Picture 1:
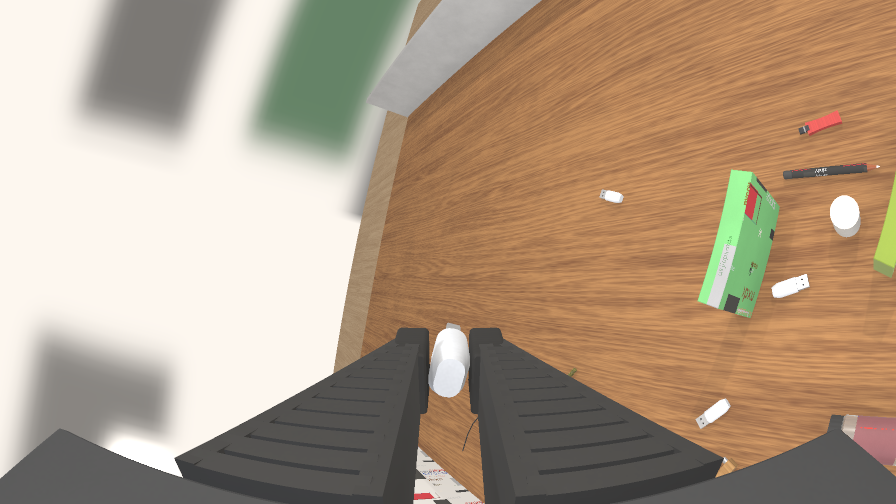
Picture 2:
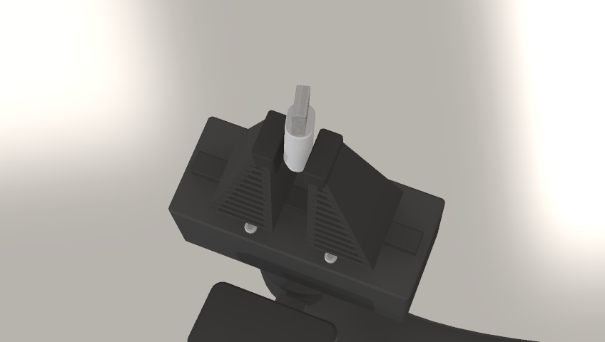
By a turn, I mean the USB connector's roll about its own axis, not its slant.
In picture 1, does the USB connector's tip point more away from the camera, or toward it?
Away

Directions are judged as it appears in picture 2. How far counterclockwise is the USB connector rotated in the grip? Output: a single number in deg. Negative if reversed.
+14

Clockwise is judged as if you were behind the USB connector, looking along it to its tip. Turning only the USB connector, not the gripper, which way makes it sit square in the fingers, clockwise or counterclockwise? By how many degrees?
14 degrees counterclockwise
